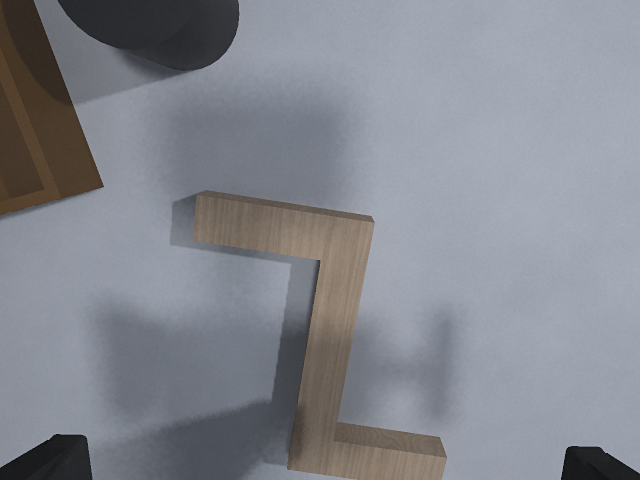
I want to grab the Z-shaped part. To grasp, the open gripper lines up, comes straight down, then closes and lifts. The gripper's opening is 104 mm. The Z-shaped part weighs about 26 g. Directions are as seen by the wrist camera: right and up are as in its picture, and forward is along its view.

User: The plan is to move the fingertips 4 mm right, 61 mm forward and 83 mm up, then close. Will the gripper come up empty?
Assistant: Yes

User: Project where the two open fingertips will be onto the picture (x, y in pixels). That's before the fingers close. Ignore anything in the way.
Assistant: [188, 153] and [477, 157]

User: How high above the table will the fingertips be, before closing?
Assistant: 5 mm

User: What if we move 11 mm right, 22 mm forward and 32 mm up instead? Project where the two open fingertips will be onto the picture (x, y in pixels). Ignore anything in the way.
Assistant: [171, 314] and [555, 321]
